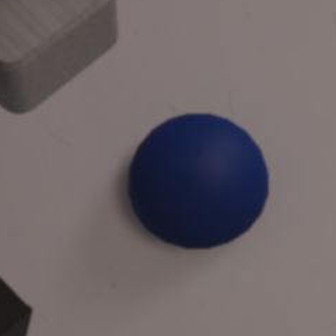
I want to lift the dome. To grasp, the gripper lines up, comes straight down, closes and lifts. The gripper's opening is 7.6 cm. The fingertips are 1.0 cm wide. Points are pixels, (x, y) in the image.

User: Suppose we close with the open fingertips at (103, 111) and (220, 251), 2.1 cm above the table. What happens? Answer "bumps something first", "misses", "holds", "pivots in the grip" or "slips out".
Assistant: slips out
